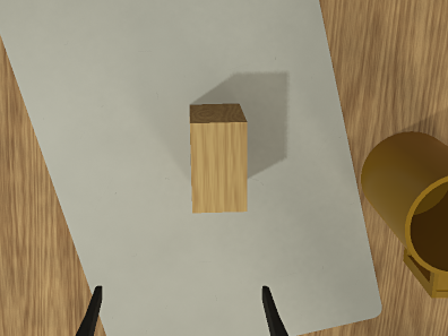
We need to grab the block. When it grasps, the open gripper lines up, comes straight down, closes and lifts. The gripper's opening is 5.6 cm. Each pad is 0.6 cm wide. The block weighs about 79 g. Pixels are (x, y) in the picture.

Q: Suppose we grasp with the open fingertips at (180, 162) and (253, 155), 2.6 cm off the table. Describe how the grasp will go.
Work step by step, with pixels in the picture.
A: Way in: clear.
The fingers overlap it by 2.1 cm from their tips.
Width at the pads: 4.0 cm
Once gripped, the pads press on it head-on.
Weight: about 79 g
Center of mass: (216, 155), 0.2 cm horizontally from the middle of where it's gripped
The pads can hold that.
Answer: It's held firmly, and lifts cleanly.
